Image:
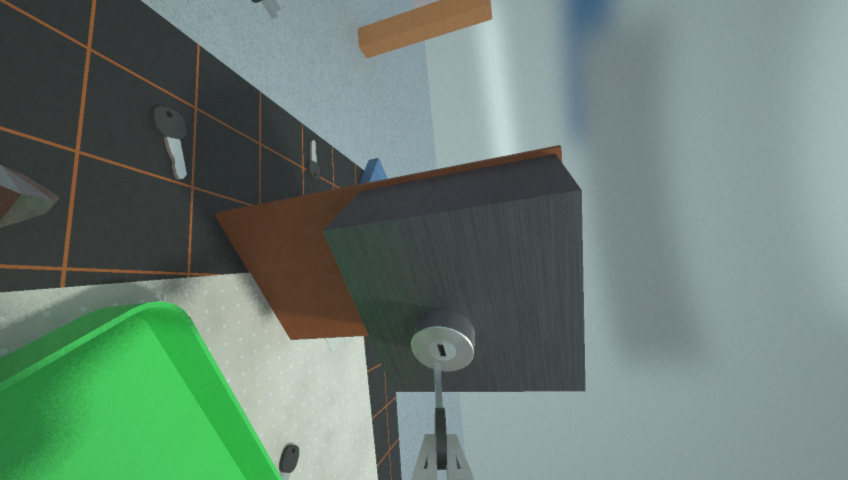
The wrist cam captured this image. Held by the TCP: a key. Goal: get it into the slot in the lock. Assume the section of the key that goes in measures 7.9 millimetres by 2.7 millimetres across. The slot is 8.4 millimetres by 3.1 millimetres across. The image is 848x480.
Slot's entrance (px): (441, 350)
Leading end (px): (437, 365)
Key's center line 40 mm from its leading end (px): (441, 455)
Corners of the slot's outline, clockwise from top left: (436, 344), (443, 344), (446, 356), (440, 356)
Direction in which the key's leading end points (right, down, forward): [0.00, -0.45, 0.89]
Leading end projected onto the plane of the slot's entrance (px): (438, 353)
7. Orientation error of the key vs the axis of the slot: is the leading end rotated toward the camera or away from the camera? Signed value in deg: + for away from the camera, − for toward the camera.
4
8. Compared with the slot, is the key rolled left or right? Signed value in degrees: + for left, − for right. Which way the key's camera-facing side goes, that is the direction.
-14
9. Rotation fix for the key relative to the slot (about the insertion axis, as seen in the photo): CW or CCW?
CCW
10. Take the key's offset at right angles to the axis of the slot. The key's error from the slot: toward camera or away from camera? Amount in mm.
Away from camera, 2.7 mm.
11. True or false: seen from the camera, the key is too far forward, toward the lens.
False
